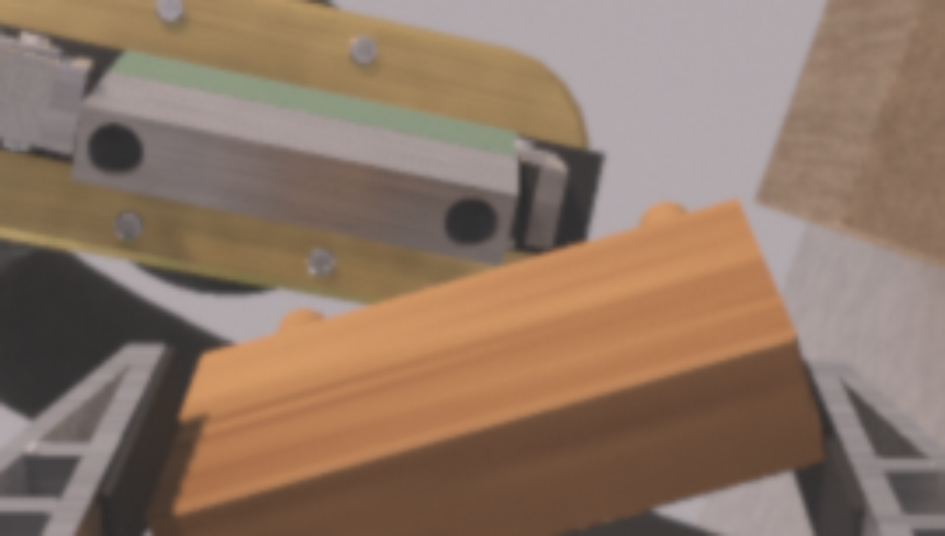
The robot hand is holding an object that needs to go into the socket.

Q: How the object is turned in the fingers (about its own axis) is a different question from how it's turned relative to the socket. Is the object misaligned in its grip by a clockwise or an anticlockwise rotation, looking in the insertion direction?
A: Anticlockwise
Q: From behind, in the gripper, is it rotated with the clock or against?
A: against
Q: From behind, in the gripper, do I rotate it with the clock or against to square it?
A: with
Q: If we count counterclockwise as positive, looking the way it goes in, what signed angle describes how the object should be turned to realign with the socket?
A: -29.4°
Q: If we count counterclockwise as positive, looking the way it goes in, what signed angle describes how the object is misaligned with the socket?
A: 29.4°
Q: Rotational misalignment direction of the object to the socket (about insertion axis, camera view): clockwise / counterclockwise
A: counterclockwise
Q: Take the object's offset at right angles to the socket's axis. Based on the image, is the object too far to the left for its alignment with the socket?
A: No
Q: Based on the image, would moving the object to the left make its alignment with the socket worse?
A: No
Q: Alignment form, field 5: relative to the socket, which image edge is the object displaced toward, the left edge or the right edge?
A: Right edge
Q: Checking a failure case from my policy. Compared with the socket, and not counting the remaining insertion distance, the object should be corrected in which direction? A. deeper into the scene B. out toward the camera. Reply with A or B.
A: B
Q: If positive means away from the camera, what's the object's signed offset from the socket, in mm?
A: +2.4 mm
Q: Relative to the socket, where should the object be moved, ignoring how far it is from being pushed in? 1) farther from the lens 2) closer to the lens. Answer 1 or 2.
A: 2
